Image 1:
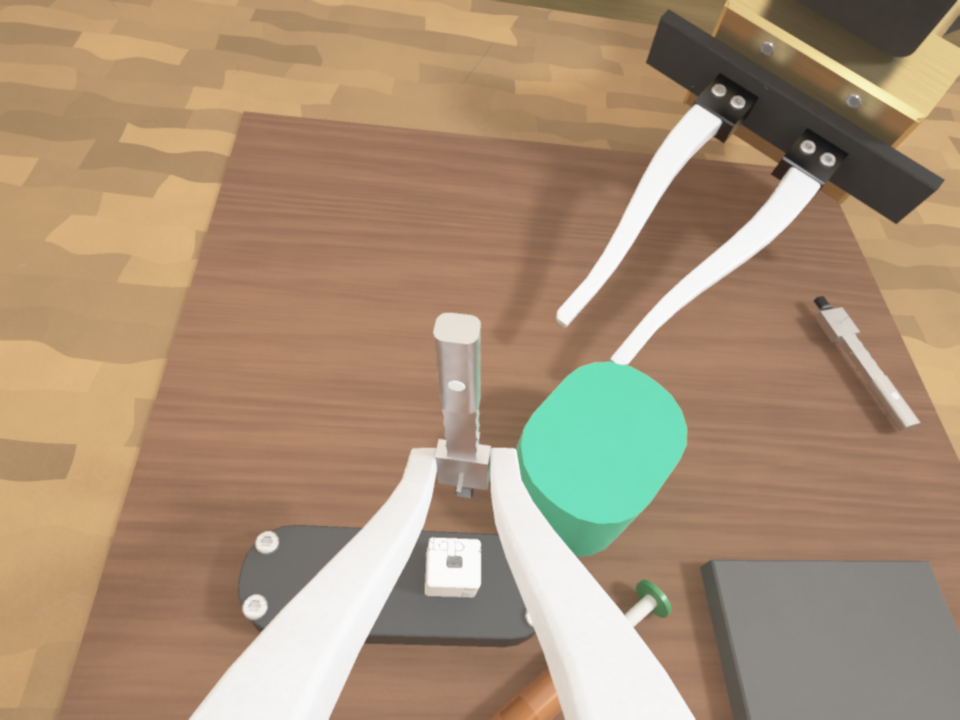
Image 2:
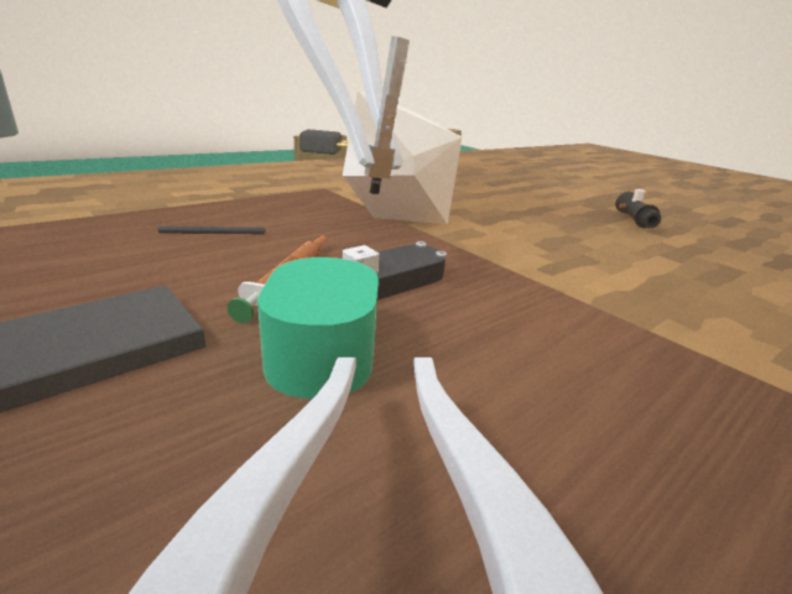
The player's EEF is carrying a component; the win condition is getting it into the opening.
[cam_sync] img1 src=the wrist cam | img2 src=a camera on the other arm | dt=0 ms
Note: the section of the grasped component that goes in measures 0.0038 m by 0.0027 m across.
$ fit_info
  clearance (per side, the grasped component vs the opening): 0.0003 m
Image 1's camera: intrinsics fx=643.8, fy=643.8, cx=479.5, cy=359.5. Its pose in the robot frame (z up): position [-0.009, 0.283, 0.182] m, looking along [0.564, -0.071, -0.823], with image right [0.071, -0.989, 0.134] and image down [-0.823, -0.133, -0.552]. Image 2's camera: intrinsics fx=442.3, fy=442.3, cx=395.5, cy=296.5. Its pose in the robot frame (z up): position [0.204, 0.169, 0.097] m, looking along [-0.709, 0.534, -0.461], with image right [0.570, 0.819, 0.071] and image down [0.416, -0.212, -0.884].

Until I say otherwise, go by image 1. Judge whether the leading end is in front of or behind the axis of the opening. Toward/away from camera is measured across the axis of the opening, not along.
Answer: behind

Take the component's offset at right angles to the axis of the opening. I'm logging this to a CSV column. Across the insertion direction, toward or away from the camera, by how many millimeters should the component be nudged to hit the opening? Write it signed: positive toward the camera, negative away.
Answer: 6

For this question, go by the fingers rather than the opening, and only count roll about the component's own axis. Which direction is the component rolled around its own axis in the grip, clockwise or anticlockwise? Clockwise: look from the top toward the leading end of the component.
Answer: clockwise

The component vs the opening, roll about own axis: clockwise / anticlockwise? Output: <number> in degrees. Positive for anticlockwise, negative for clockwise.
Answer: -9

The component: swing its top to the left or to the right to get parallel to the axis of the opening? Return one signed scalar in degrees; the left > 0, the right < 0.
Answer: -8
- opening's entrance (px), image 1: (454, 561)
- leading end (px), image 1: (464, 491)
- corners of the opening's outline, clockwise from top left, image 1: (446, 555), (463, 555), (462, 568), (445, 568)
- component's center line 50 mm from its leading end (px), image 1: (458, 361)
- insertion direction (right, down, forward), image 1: [-0.13, 0.55, 0.82]
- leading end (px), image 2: (374, 193)
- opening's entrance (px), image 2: (361, 251)
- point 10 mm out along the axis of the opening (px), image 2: (361, 231)
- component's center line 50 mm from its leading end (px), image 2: (396, 63)
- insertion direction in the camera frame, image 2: [-0.07, 0.88, 0.46]
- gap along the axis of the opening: 29 mm
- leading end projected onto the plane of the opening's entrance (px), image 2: (371, 256)
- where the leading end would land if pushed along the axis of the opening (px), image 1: (452, 534)

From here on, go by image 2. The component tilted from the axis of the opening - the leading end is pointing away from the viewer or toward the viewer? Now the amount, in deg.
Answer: toward, 4°

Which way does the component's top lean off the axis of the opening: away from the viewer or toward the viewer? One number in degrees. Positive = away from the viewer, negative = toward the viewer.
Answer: 4
